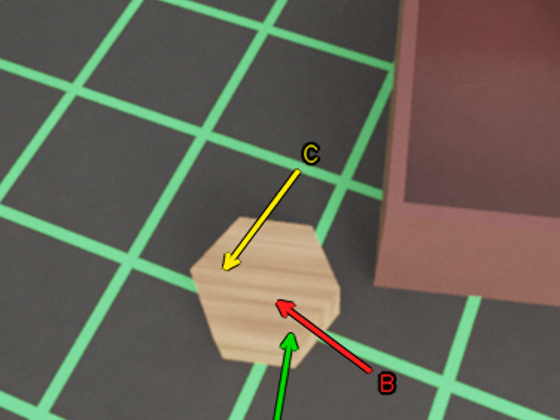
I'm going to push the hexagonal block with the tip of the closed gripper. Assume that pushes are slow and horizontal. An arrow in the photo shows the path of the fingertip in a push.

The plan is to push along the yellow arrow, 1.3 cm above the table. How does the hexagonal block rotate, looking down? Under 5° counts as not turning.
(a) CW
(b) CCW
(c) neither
b
